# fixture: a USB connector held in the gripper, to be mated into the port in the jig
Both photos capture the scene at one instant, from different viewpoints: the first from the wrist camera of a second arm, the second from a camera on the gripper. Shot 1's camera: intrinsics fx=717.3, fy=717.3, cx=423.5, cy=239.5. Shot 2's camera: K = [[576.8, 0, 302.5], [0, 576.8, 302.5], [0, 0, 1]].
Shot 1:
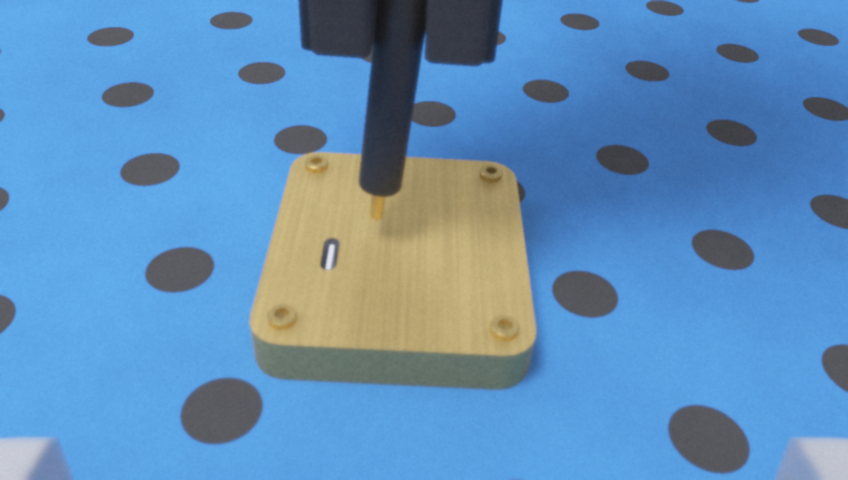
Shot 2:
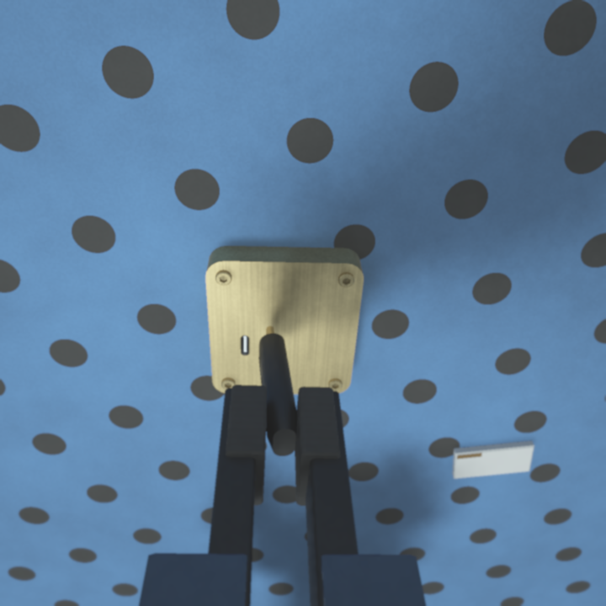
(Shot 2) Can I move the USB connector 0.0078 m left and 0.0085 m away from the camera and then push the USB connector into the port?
No. Swing the USB connector's back end 5° left and 3° away from the camera, pivoting on its tip. Then make that move, and push it straight in.
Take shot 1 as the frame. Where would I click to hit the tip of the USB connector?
(377, 208)
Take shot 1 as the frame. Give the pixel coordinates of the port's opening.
(330, 253)
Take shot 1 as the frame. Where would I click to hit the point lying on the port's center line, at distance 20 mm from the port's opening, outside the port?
(326, 165)
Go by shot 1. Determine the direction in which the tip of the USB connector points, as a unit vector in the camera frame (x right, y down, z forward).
[-0.15, 0.78, 0.61]
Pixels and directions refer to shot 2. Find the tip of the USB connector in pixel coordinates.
(269, 336)
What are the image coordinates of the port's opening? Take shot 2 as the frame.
(245, 345)
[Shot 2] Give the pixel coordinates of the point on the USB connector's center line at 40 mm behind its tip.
(282, 427)
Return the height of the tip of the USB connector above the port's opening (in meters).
0.0048 m
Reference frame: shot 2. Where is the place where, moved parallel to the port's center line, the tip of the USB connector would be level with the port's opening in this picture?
(269, 326)
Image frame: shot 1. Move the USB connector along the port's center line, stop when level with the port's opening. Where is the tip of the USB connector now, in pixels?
(376, 227)
